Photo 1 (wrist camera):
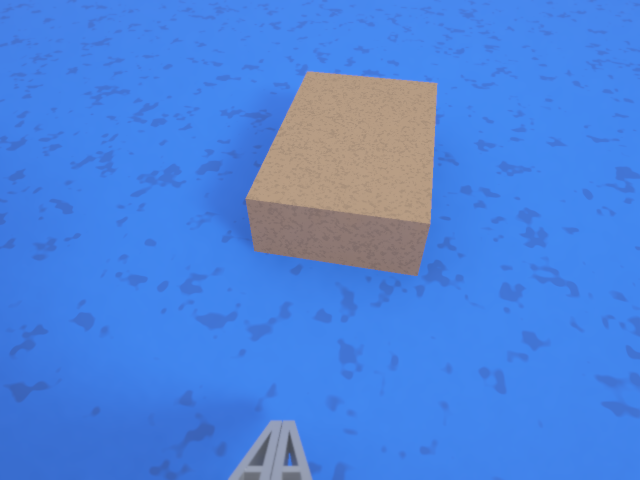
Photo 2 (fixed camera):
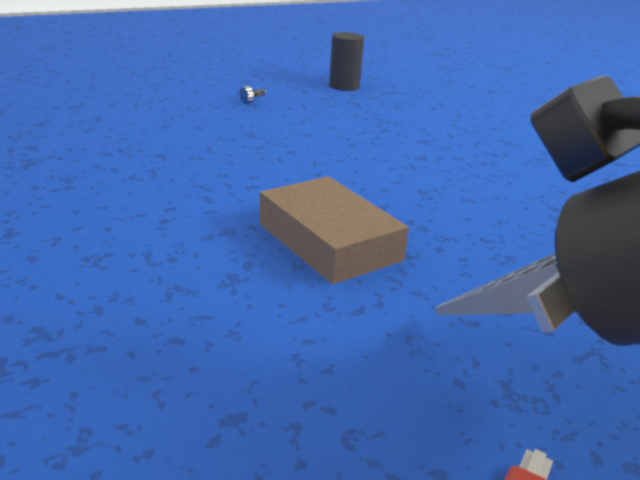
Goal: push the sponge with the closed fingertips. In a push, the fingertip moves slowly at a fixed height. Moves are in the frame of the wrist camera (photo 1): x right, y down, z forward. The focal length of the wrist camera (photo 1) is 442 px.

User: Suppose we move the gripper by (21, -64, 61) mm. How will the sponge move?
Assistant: It slides along with almost no turn.

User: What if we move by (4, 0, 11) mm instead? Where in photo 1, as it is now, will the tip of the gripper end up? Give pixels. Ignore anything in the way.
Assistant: (299, 412)
